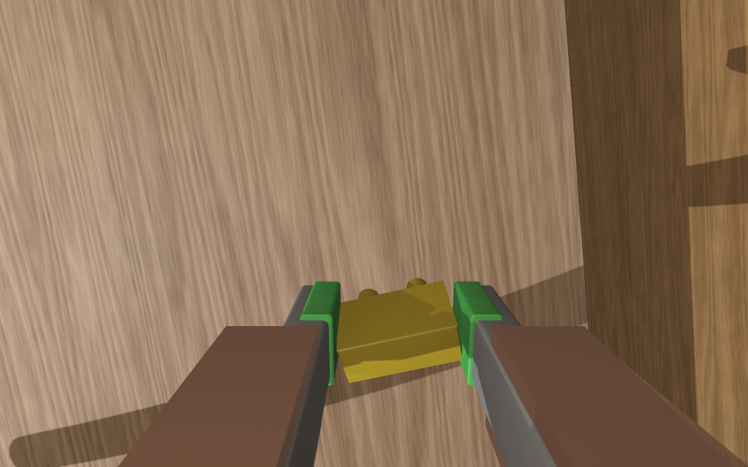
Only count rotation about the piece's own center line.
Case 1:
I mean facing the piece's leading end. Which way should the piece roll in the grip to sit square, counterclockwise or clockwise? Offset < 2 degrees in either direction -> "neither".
Counterclockwise
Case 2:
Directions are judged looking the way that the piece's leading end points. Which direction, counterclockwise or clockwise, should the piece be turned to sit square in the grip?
Clockwise
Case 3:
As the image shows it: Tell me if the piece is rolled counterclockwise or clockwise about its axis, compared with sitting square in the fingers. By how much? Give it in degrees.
13 degrees counterclockwise
